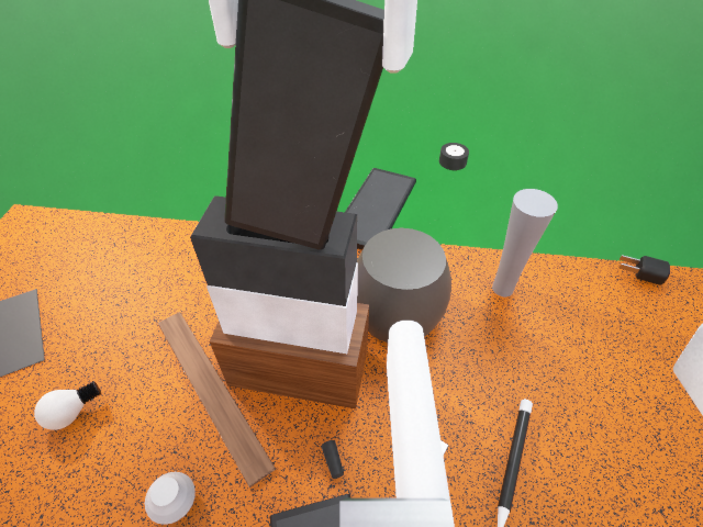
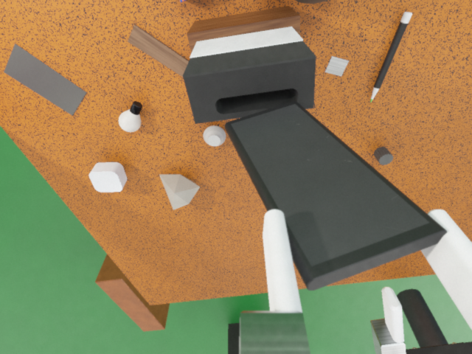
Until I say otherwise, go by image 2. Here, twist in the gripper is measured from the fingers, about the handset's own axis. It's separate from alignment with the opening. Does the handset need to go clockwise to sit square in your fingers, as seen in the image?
Yes
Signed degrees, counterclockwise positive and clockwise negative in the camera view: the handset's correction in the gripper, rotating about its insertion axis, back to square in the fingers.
-11.4°
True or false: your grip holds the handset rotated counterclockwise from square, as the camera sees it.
True
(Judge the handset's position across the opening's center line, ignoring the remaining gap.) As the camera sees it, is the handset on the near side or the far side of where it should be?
the far side
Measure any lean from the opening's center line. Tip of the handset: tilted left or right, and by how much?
Left by 14.7°
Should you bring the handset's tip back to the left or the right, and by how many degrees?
The right, 14.7°
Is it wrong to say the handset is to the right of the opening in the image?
No
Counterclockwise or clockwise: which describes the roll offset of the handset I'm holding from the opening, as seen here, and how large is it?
Counterclockwise, 3.2°.
